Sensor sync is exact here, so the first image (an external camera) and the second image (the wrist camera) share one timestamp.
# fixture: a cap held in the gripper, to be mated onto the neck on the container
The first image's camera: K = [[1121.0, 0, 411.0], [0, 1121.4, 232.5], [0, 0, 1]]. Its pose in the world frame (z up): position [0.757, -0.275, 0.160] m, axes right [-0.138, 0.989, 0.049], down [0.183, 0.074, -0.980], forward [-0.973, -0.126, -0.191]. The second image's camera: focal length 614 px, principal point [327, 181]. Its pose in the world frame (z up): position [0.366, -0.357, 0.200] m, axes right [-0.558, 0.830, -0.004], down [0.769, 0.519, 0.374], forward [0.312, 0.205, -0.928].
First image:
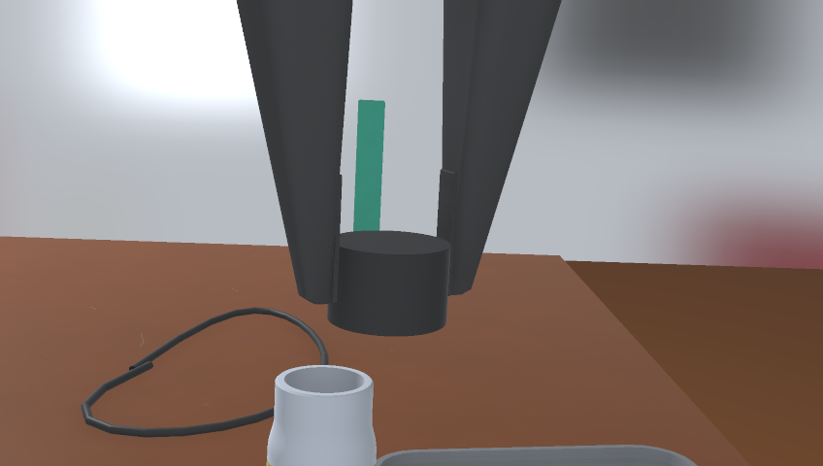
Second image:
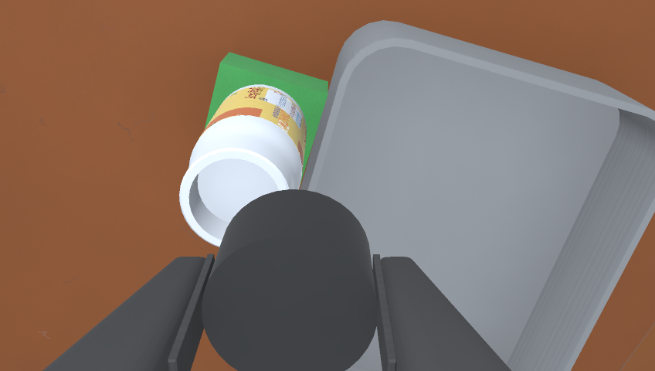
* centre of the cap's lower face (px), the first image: [386, 320]
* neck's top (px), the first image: [324, 379]
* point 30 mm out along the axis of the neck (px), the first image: [327, 284]
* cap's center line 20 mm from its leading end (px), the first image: [389, 255]
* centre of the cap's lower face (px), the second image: [295, 257]
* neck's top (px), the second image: [235, 201]
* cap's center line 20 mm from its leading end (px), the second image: [291, 303]
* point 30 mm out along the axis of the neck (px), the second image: [215, 256]
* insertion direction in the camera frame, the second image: [0.00, -0.37, 0.93]
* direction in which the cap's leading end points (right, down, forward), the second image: [0.00, -0.37, 0.93]
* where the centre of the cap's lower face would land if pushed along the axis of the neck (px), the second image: [299, 223]
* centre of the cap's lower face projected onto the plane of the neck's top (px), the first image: [383, 380]
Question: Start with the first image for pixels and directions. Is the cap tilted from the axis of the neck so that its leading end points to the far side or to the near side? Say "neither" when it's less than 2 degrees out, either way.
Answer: neither
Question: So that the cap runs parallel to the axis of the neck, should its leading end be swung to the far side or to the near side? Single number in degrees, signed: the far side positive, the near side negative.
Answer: 0
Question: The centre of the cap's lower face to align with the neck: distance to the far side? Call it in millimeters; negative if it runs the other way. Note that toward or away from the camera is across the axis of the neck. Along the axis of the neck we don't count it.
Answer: -1
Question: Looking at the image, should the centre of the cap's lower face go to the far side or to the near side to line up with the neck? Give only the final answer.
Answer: near side
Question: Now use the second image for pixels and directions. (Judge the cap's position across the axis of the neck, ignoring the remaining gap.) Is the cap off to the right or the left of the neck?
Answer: It's off to the right.
